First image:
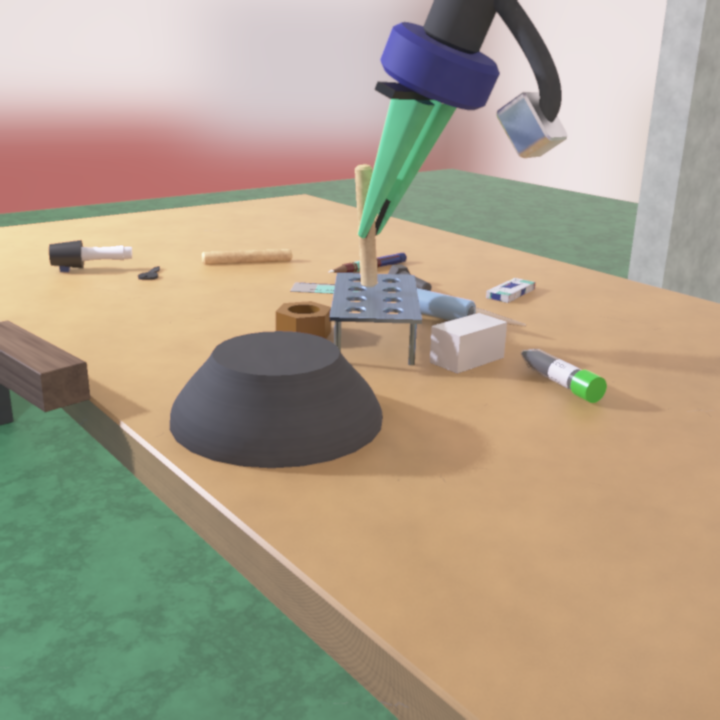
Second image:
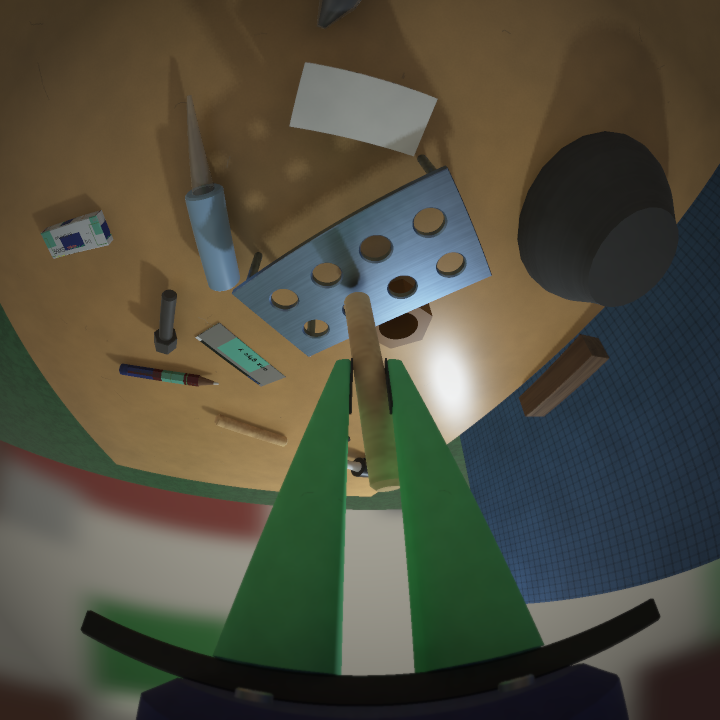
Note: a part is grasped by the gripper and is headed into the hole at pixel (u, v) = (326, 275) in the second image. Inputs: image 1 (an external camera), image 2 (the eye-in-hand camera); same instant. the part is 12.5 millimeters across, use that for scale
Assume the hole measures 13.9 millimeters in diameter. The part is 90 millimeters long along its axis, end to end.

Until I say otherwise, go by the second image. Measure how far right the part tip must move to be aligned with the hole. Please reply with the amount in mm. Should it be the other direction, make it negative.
-13.8
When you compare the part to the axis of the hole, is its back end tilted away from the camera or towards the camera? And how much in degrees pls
2 degrees away
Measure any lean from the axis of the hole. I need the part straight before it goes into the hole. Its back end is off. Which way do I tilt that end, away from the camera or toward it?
Toward the camera.
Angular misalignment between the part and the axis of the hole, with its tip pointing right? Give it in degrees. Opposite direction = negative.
-4
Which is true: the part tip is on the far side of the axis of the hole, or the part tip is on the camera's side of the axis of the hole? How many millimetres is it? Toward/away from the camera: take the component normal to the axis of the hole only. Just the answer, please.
11.2 mm to the far side
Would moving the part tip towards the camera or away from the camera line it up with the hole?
Towards
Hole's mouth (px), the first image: (391, 289)
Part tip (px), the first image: (369, 285)
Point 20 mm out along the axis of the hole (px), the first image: (392, 264)
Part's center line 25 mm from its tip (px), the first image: (368, 253)
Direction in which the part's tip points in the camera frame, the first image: [0.05, 0.92, 0.39]
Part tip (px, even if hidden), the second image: (356, 298)
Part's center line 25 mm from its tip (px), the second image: (363, 338)
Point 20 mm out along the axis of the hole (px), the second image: (326, 304)
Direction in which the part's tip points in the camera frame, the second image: [-0.13, -0.81, 0.57]
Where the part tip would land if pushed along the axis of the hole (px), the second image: (356, 292)
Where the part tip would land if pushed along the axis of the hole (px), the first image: (369, 291)
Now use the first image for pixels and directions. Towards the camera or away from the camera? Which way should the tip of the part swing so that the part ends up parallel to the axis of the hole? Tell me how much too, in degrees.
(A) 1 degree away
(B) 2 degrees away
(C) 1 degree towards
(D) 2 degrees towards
D
